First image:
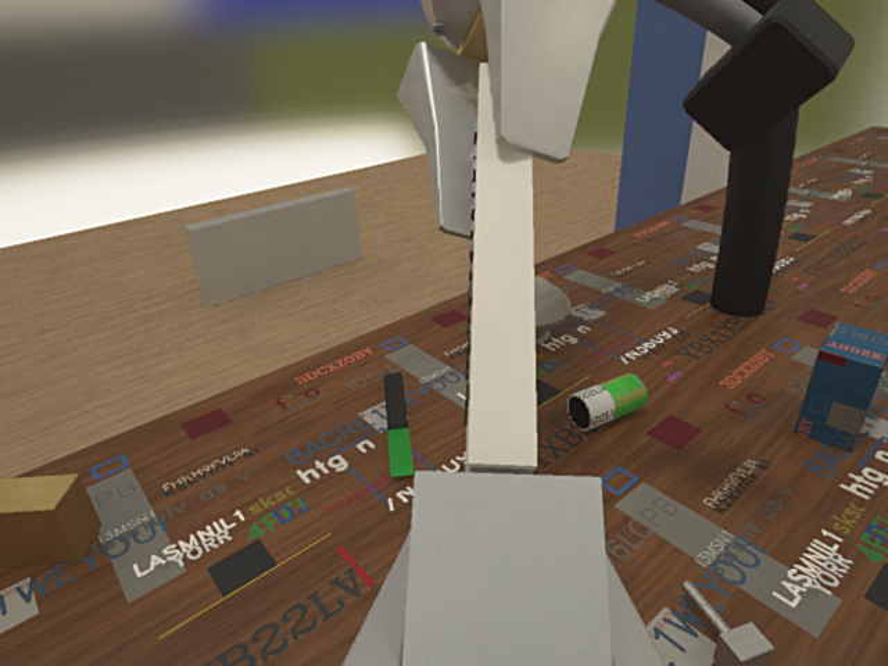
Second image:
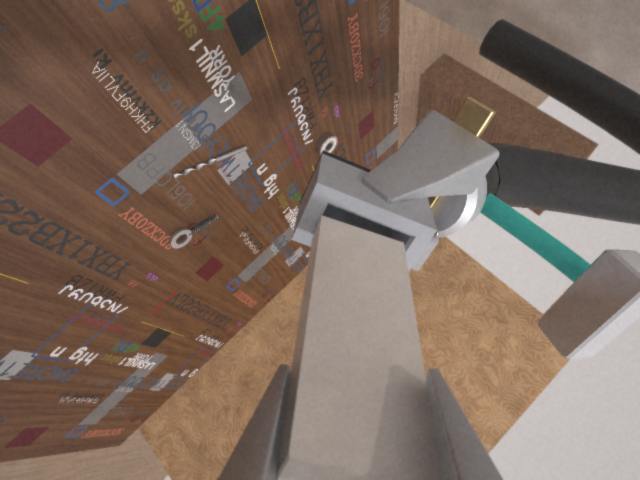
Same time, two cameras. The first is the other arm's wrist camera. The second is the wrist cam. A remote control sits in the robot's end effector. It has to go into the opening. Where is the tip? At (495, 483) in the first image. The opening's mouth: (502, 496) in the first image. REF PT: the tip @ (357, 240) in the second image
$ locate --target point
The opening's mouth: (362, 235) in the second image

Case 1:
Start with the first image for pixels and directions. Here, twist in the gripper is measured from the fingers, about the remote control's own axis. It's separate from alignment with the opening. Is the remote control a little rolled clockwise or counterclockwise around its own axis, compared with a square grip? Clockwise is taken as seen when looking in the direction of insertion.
clockwise
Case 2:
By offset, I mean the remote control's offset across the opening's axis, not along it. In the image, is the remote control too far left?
Yes
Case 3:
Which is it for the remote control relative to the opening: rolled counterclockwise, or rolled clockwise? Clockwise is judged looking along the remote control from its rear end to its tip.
counterclockwise
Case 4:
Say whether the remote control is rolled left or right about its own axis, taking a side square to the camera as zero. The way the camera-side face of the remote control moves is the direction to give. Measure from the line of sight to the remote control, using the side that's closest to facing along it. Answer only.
right
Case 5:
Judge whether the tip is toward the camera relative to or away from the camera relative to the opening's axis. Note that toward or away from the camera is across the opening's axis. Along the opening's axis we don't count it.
away
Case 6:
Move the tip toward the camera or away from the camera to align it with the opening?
toward
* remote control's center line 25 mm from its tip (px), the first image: (496, 375)
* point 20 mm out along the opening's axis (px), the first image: (503, 406)
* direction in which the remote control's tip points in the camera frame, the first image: [-0.05, 0.92, -0.39]
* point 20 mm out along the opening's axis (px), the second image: (363, 262)
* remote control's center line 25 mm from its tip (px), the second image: (357, 275)
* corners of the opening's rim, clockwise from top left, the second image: (327, 205), (411, 238), (395, 262), (314, 232)
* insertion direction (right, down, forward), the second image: [0.07, -0.56, 0.83]
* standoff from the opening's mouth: 3.0 mm
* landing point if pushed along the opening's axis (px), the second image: (357, 236)
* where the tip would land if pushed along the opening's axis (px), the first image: (495, 497)
